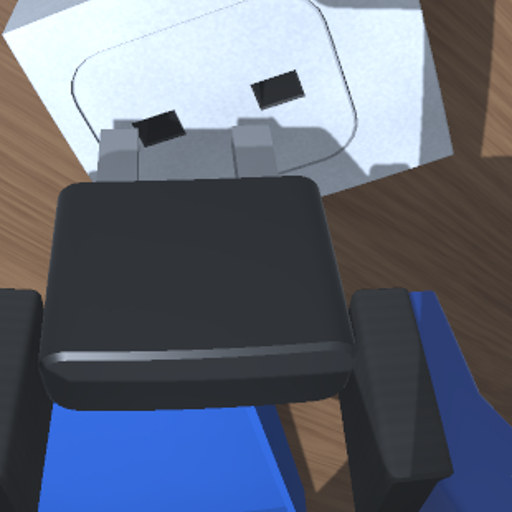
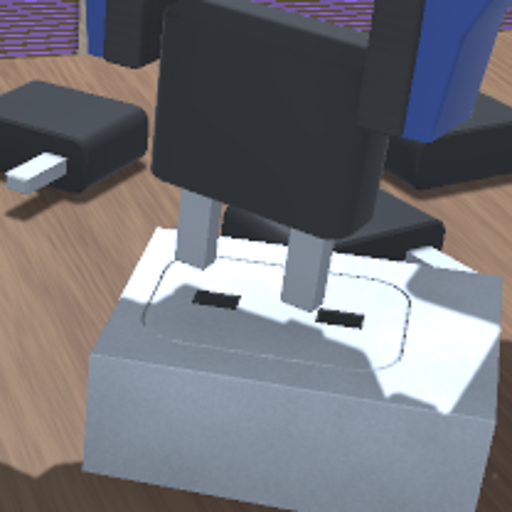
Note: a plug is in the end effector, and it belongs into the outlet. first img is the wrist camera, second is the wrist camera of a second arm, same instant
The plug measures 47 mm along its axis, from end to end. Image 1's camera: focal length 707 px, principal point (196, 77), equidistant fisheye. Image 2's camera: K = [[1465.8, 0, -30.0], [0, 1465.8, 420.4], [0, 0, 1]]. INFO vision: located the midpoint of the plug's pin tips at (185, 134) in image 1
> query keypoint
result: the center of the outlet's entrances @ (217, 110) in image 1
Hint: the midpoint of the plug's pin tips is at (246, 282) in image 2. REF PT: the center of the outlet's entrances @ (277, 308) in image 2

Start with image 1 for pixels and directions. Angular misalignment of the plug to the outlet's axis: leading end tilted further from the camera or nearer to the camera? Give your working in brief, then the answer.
If it were straight, the plug would be seen about 37° from end-on
It's seen about 41° from end-on
Its tail end leans 41 - 37 = 4° further from the camera, so its leading end points nearer to the camera
So: nearer

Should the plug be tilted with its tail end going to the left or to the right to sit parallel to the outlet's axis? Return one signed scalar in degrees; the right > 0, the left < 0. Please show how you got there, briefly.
Leading end at (185, 134)
30 mm back along its center line: (192, 275)
If it were straight, that would be at (182, 267)
The difference has a component of 10.2 px to the right
At about 7.26 px/mm, that's 10.2 / 7.26 = 1.4 mm
Its tail end leans asin(1.4 / 30) = 3° that way, so its leading end points to the left
So: -3

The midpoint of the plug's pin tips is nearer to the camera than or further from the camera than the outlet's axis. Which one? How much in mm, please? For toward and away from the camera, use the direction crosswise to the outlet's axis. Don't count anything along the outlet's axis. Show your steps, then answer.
Image 1: leading end at (185, 134), outlet at (217, 110)
Image 2: leading end at (246, 282), outlet at (277, 308)
Let g be the gap along the axis, d the offset away from image 1's camera, and s the offset to the right in image 1
s ≈ -5.6 mm
In image 1 it looks 3.9 mm out along the axis: 0.58 g + 0.81 d + 0.03 s = 3.9
In image 2 it looks 4.0 mm out along the axis: 0.89 g - 0.41 d - 0.2 s = 4.0
Solving: g = 4.2 mm, d = 2.0 mm
So: further, 2.0 mm

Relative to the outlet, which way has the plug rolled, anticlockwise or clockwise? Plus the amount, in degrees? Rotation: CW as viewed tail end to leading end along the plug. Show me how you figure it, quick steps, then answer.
Across its leading end, its midline runs from (101, 136) to (267, 131)
Matched to the outlet, that would run from (109, 159) to (263, 108)
So it's rolled about 22° clockwise
So: clockwise, 22 degrees

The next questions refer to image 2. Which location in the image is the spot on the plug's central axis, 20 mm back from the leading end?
(260, 182)

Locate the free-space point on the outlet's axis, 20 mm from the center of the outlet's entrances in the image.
(291, 205)

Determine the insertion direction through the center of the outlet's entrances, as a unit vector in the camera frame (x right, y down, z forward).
[-0.01, 0.85, 0.53]

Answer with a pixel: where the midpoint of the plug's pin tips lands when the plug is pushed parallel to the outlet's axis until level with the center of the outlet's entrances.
(244, 303)

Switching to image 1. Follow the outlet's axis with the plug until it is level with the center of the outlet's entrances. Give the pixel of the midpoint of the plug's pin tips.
(185, 119)

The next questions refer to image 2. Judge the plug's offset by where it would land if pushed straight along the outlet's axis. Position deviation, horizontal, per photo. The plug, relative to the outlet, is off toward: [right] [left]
Left

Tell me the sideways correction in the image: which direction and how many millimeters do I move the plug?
Right, 5.9 mm
